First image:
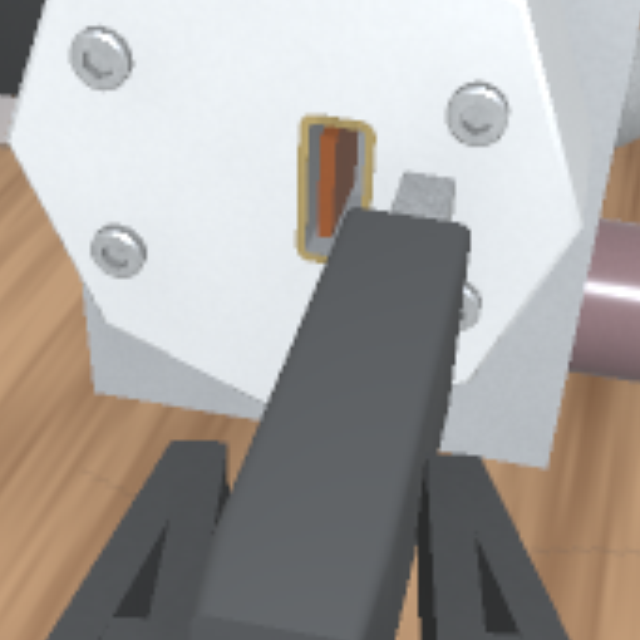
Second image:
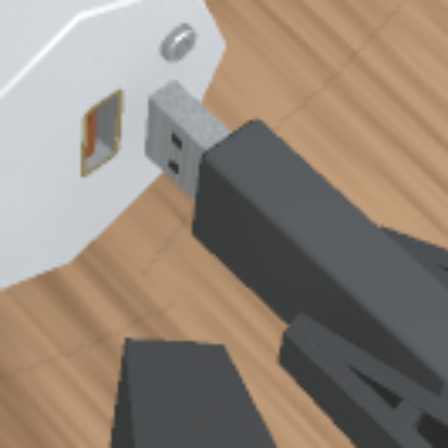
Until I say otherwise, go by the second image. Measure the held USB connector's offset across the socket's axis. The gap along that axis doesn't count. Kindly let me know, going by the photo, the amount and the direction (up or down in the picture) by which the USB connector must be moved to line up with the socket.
Down, 6.4 mm

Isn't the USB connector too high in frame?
Yes

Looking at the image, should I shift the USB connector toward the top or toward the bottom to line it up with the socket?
Shift it toward the bottom of the image.

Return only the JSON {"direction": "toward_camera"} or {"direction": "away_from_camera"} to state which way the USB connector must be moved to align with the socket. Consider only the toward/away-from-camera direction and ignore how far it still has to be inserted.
{"direction": "toward_camera"}

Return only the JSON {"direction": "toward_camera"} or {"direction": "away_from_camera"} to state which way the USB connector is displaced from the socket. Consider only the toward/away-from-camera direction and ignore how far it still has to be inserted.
{"direction": "away_from_camera"}
